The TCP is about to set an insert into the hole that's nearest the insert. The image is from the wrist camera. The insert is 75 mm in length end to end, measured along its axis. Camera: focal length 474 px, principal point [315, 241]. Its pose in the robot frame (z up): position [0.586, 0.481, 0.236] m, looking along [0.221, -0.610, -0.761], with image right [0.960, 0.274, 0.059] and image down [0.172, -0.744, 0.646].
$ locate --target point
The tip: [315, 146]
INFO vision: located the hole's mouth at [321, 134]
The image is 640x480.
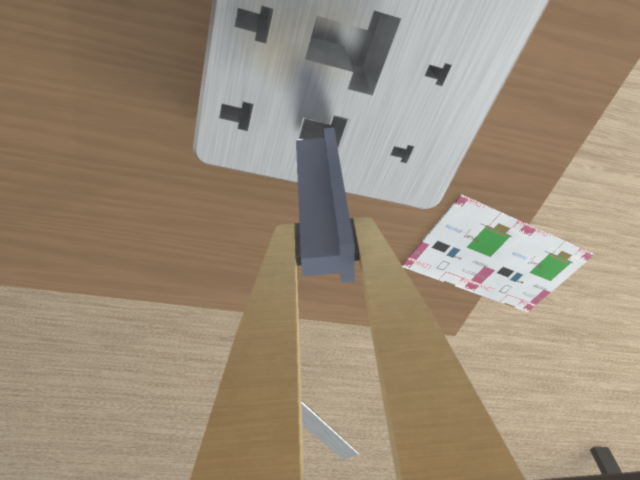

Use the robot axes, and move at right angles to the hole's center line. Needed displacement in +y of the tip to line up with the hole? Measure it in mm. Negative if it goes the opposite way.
0.5
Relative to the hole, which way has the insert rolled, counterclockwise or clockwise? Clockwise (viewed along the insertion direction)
counterclockwise
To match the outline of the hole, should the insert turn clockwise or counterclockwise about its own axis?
clockwise
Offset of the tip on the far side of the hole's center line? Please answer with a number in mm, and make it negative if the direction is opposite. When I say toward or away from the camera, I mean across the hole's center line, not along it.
-0.8
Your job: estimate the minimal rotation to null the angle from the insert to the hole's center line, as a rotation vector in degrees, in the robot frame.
[-1, 0, 0]
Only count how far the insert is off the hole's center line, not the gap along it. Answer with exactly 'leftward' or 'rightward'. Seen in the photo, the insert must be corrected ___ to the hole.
rightward
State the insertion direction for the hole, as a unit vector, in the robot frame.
[0.00, 0.00, -1.00]
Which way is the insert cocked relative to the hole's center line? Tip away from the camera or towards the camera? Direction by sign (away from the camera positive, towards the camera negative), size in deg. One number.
-1
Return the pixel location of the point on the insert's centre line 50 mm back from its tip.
[323, 217]
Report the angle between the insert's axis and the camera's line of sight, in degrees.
30°
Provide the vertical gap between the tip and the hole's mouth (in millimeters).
11.9 mm
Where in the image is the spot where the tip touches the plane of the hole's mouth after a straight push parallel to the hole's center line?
[314, 133]
